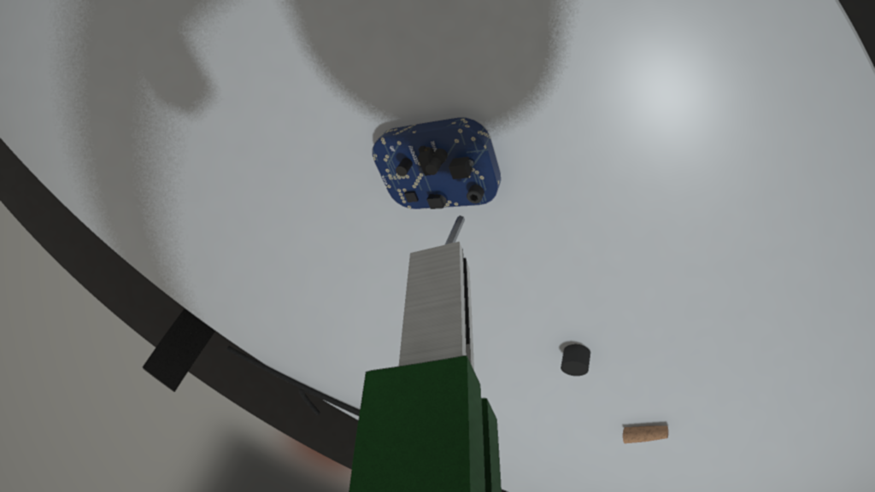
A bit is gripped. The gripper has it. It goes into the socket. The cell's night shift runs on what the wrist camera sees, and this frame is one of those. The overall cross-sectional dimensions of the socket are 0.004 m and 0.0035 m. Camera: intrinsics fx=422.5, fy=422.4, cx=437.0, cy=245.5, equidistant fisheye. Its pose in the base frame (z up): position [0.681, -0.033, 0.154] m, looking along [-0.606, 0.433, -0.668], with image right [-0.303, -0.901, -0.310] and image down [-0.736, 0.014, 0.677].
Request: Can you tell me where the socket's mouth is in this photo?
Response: [473, 197]

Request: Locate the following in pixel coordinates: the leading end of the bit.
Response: [461, 218]

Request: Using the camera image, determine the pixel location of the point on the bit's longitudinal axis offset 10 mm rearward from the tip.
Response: [454, 233]

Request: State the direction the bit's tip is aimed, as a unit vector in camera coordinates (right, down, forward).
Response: [0.31, -0.66, 0.68]

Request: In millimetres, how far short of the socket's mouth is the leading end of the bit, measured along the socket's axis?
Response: 13.8 mm

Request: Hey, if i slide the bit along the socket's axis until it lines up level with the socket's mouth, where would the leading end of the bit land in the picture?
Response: [469, 198]

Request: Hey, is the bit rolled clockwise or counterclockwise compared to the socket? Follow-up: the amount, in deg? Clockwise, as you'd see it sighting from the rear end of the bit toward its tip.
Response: Can't tell exactly from this view: probably between 11.0° clockwise and 28.0° counterclockwise. I'd look again from closer, or from another side.

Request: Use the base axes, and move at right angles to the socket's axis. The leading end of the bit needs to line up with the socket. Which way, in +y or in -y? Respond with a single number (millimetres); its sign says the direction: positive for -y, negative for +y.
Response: 2.0

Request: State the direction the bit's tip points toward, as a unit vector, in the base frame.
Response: [-0.02, 0.00, -1.00]

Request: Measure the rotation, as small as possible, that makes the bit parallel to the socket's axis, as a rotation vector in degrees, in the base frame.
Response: [0, -1, 0]
